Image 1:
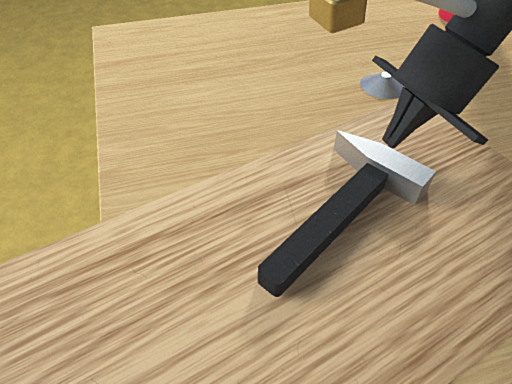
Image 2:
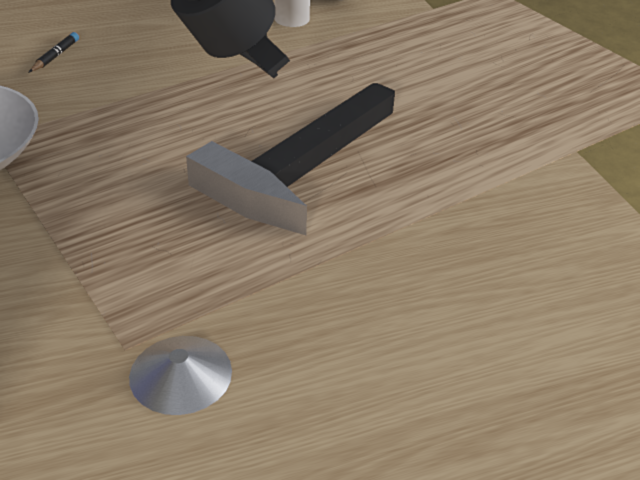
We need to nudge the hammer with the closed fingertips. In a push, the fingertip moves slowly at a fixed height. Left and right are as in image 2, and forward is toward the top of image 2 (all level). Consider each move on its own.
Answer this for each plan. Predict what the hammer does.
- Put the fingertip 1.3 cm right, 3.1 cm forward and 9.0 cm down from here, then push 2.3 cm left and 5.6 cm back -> It slides, and turns clockwise by about 10° (seen from above).
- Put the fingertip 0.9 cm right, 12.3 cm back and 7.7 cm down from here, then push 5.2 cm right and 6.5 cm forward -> It slides, and turns counterclockwise by about 30° (seen from above).
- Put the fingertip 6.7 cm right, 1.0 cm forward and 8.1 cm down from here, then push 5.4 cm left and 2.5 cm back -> It slides, and turns counterclockwise by about 20° (seen from above).
